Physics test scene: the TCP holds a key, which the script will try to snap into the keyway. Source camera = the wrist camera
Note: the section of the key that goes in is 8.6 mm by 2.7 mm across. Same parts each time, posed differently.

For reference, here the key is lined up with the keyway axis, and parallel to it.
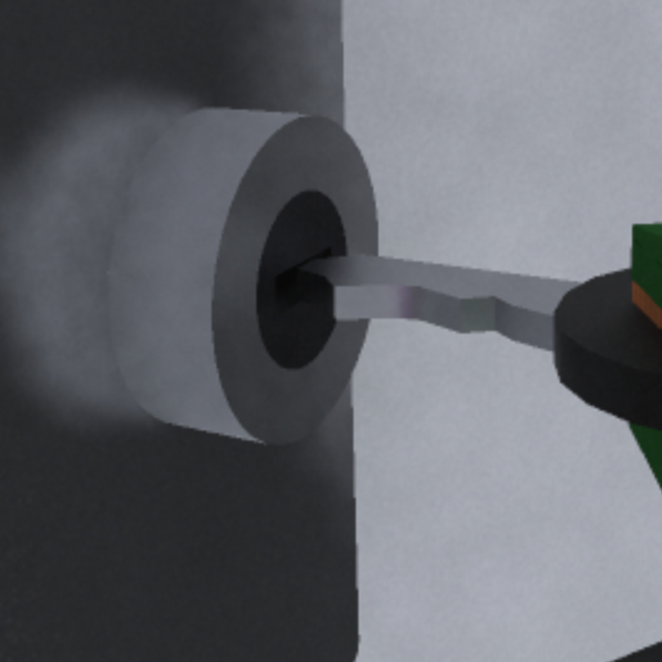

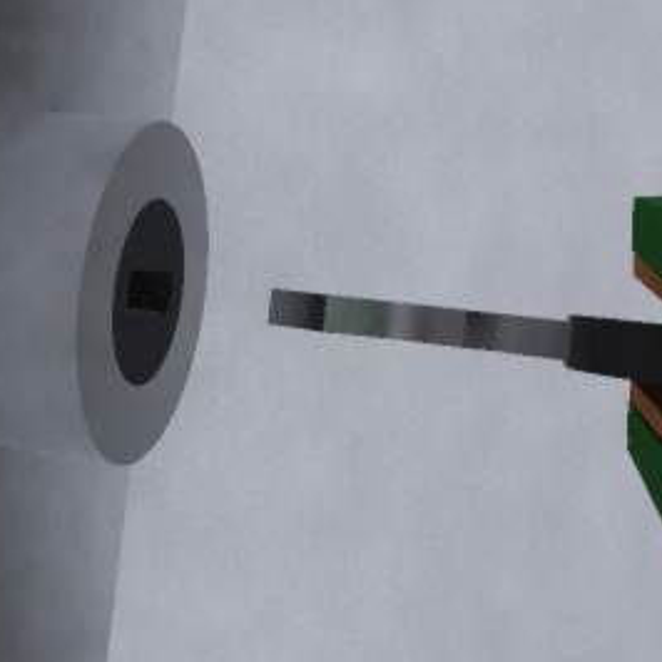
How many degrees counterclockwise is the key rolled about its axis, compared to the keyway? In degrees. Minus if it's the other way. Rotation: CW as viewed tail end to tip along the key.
0.0
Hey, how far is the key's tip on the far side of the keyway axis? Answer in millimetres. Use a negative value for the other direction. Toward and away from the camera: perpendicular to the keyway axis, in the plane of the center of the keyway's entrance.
0.2
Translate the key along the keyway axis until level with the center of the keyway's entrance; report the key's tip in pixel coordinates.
[151, 292]

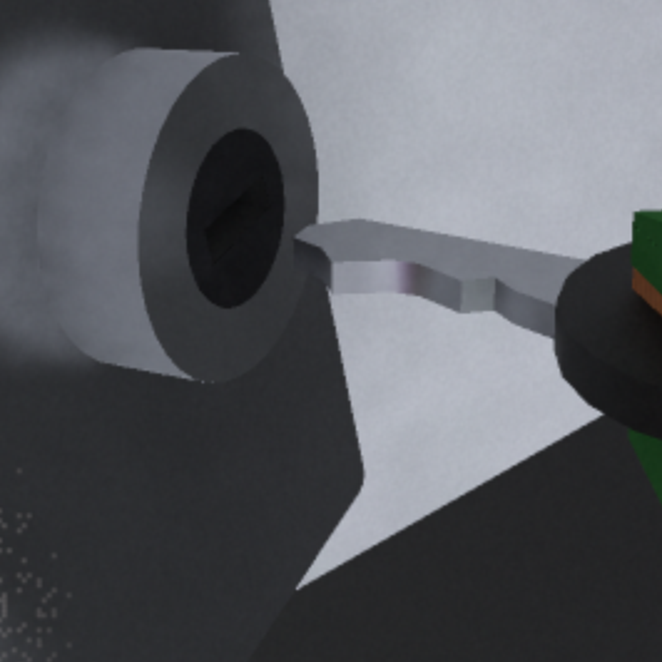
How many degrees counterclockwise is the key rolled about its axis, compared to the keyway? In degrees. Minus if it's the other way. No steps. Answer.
-10.2
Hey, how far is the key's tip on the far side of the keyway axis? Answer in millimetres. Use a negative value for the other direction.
1.4
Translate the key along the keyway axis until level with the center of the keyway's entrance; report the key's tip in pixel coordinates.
[244, 239]

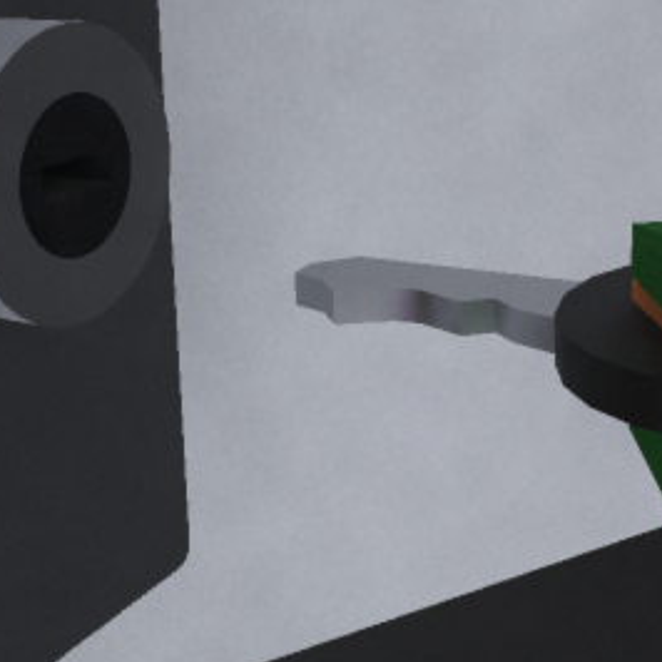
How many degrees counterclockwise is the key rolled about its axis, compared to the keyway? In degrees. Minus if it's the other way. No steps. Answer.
1.4
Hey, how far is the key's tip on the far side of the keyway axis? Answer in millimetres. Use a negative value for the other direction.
3.2
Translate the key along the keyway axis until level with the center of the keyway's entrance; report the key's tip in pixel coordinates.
[90, 251]

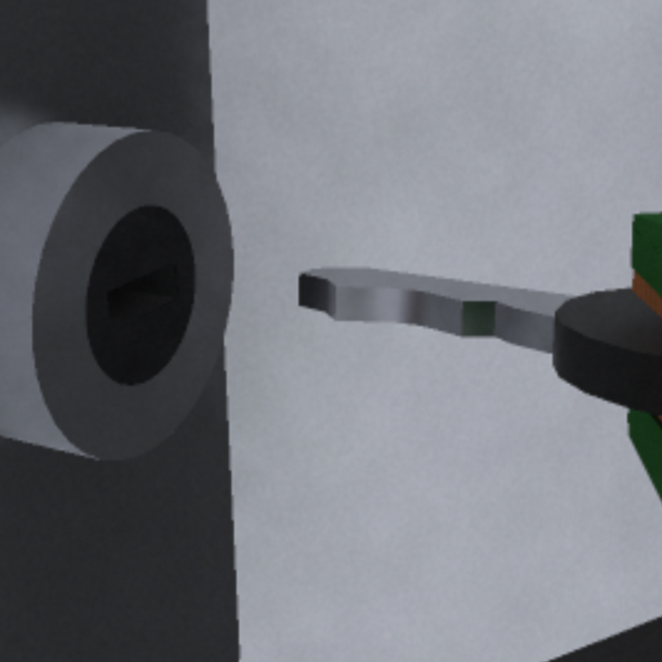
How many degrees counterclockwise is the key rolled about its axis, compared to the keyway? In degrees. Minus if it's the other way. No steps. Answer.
-7.5
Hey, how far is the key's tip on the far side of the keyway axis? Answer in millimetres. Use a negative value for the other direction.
6.5
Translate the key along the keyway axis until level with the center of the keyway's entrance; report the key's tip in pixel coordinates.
[192, 270]
